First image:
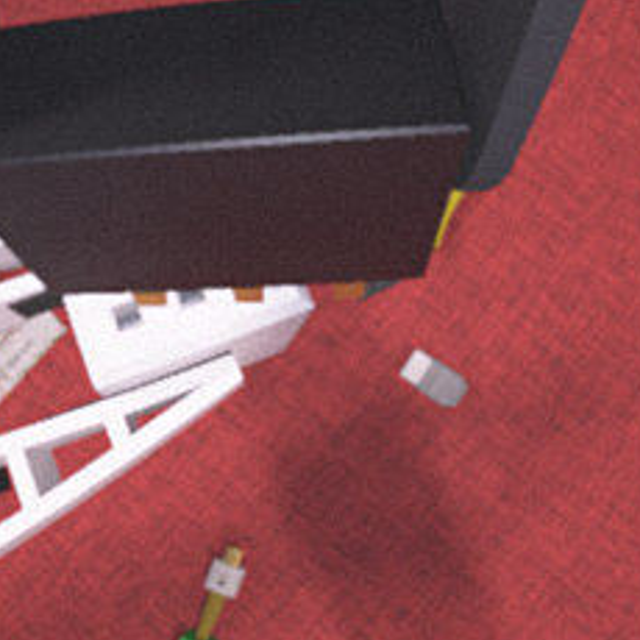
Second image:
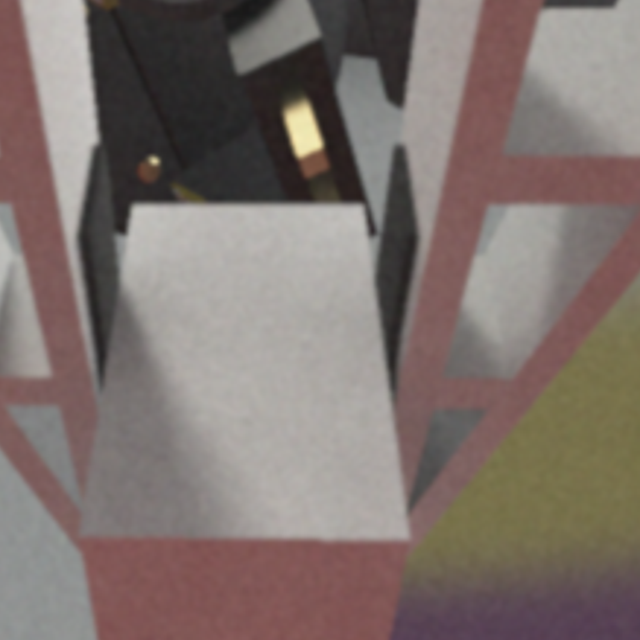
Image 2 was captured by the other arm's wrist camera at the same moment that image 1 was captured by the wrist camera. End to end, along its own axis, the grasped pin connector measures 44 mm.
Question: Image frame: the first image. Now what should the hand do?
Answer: Tilt the grasped pin connector's back end 9.3° right and 6.1° toward the bottom of the picture, pivoting on its tip. Turn it 21.3° counterclockwise, as seen from its back end. Move the grasped pin connector 8 mm left and 10 mm toward the top of the picture. Then push it straight in.
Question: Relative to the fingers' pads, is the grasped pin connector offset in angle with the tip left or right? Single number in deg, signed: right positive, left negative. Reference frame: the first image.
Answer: 9.0
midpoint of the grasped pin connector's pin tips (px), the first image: [250, 289]
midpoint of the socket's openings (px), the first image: [190, 291]
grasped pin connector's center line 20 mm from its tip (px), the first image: [231, 219]
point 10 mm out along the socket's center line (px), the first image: [189, 276]
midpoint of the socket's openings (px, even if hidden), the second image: [258, 366]
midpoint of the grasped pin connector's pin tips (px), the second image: [336, 228]
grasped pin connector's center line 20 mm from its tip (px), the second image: [311, 154]
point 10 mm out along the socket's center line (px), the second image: [258, 320]
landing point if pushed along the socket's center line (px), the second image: [352, 391]
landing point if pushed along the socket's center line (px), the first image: [233, 345]
